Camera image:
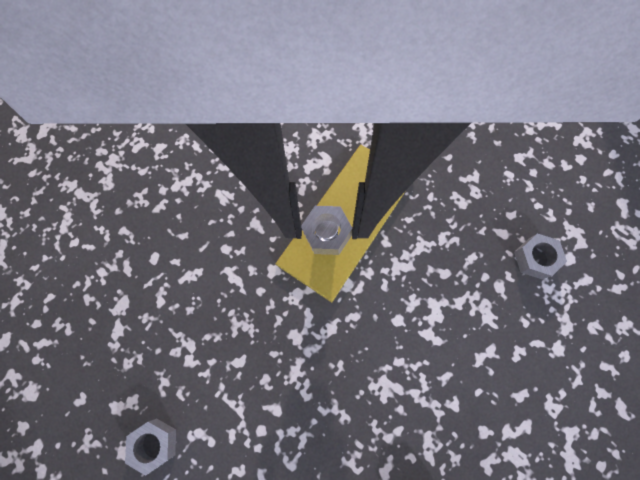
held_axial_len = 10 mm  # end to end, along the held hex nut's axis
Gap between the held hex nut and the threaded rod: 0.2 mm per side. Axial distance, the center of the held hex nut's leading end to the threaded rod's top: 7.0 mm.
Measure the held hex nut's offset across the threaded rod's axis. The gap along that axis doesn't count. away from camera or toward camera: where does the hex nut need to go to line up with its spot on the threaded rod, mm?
away from camera, 5.5 mm
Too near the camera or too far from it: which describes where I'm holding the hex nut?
Too near the camera.
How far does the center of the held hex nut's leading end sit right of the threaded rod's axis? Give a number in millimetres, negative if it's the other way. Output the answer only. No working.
0.7
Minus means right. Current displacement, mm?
-0.7 mm
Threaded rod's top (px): (326, 227)
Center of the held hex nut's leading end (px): (327, 234)
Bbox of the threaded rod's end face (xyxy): [313, 215, 338, 238]
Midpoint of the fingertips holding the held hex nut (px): (326, 234)
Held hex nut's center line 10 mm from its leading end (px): (326, 227)
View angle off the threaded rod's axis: 18°
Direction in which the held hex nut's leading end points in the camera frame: [0.08, 0.27, 0.96]
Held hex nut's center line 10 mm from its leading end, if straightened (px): (327, 227)
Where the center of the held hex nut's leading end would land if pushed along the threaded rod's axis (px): (327, 238)
